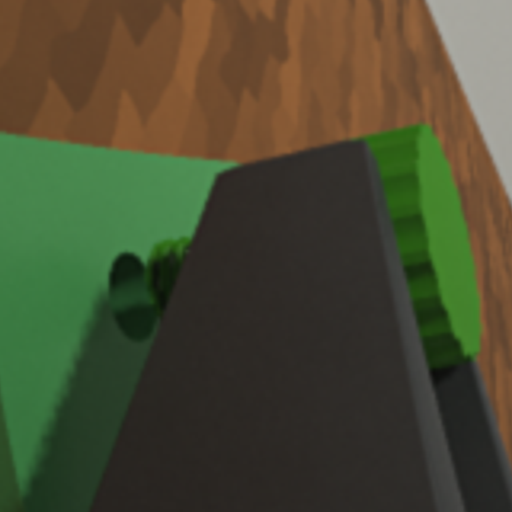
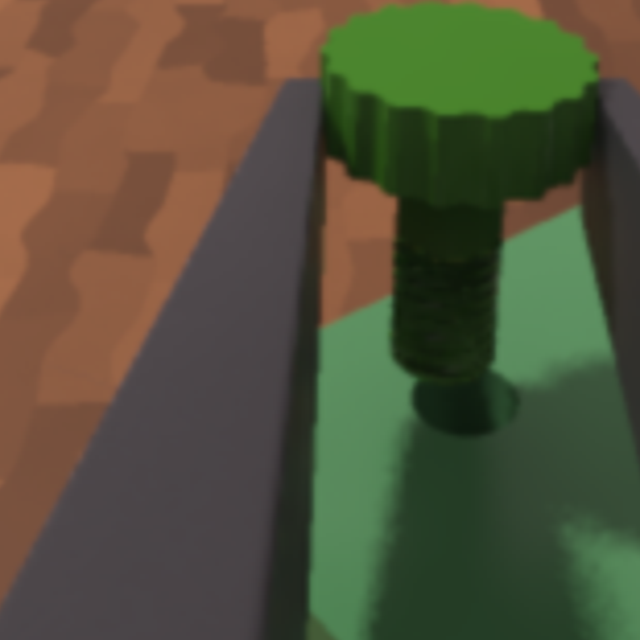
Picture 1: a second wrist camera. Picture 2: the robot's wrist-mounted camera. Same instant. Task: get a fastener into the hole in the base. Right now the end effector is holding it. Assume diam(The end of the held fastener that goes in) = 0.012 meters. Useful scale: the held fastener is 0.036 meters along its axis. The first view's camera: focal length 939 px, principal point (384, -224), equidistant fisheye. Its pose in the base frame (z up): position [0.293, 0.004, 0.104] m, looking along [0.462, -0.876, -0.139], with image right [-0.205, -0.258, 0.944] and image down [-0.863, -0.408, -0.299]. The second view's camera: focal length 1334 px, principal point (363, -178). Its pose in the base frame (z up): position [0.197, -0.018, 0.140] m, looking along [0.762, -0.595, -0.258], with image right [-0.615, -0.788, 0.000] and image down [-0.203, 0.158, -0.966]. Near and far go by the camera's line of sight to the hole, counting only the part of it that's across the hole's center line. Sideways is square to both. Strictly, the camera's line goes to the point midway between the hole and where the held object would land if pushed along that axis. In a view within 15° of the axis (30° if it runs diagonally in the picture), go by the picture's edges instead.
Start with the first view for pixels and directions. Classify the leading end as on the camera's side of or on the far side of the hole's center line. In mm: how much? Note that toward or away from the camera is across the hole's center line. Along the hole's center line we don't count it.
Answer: camera's side, 3 mm
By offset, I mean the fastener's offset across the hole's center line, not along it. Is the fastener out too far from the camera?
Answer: No
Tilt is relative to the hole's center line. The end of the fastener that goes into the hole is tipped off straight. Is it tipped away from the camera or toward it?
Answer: toward
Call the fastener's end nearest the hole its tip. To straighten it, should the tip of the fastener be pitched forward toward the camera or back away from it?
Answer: The tip should be pitched back away from the camera.
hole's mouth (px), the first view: (133, 296)
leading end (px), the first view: (167, 285)
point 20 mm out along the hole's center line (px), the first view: (275, 278)
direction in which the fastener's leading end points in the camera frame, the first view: [-0.96, 0.27, 0.11]
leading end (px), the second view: (441, 352)
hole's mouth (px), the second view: (464, 398)
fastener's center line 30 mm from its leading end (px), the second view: (456, 104)
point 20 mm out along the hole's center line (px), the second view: (468, 241)
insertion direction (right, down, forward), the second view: [0.00, 0.97, 0.26]
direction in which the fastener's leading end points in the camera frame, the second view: [-0.04, 0.97, 0.25]
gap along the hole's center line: 7 mm
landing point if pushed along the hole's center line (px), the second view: (440, 403)
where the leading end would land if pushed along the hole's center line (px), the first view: (121, 290)
